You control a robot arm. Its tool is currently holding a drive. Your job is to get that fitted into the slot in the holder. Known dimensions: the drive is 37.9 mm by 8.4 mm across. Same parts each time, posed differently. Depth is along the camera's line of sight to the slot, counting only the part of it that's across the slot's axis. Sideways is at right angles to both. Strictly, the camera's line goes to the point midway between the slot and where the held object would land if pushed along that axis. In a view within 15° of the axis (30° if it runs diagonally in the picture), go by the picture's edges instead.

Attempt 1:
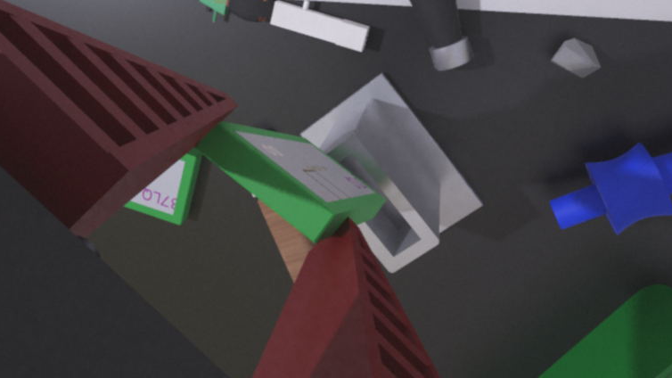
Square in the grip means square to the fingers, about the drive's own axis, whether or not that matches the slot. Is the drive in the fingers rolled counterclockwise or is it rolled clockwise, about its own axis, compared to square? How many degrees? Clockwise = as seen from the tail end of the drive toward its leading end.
Counterclockwise, 11 degrees

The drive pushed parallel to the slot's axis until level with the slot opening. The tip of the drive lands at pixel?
[341, 171]

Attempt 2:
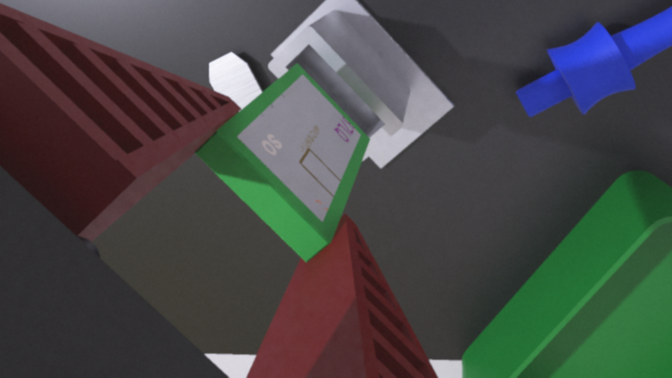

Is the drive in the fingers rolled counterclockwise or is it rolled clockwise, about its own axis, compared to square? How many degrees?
0 degrees

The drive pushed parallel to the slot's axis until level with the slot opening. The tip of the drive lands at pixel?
[335, 95]

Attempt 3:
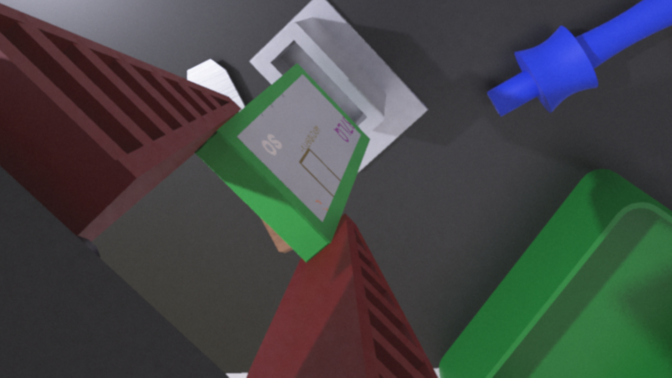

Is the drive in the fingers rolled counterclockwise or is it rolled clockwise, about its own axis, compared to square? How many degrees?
0 degrees

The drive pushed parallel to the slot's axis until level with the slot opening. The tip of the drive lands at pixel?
[333, 96]

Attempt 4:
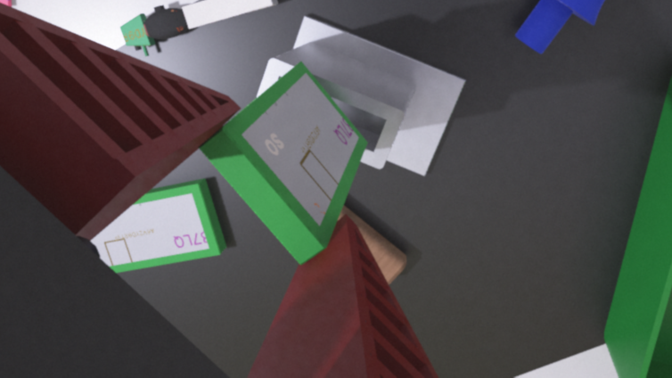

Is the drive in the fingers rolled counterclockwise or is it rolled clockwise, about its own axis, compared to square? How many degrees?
Clockwise, 5 degrees

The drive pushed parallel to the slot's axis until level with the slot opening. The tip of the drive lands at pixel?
[328, 106]

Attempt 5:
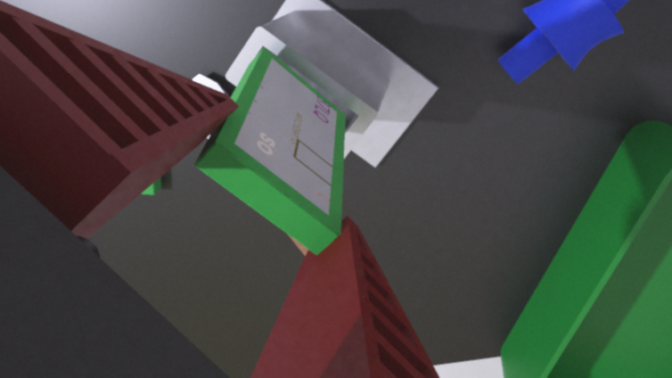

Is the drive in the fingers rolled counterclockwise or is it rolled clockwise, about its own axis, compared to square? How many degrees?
Counterclockwise, 4 degrees

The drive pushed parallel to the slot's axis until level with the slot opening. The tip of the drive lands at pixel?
[301, 86]

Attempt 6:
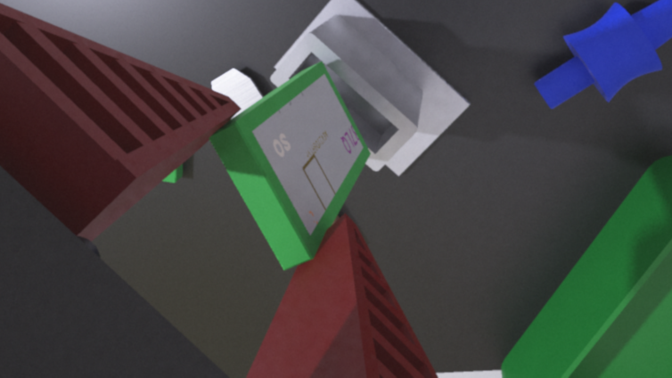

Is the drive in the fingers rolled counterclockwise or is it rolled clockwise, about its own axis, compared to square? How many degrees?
Clockwise, 16 degrees

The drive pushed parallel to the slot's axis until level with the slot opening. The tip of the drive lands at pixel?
[339, 108]

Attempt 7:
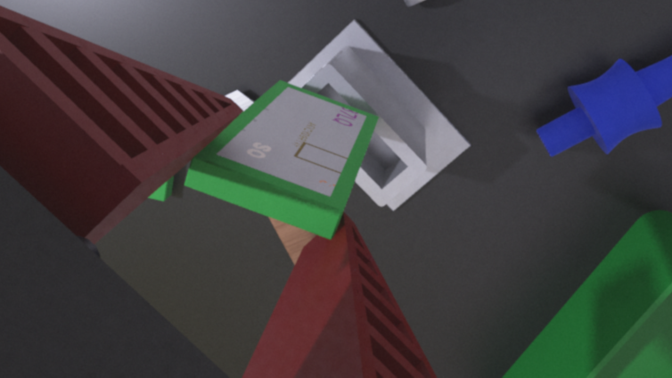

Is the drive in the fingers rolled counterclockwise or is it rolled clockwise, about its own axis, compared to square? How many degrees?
Counterclockwise, 27 degrees

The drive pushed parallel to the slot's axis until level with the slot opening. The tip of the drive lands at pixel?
[327, 106]

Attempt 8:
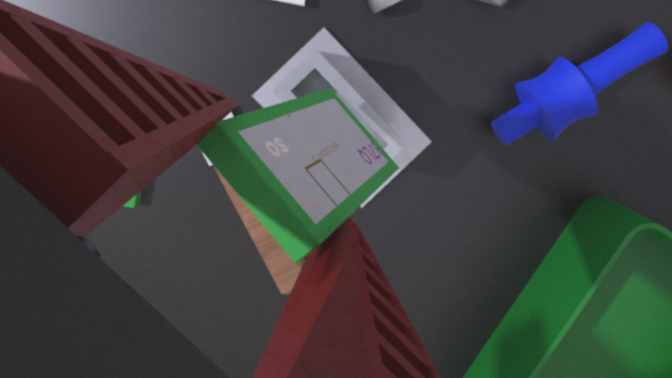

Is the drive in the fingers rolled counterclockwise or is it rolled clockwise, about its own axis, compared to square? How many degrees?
Counterclockwise, 1 degree

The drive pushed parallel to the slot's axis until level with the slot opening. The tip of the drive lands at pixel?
[353, 126]
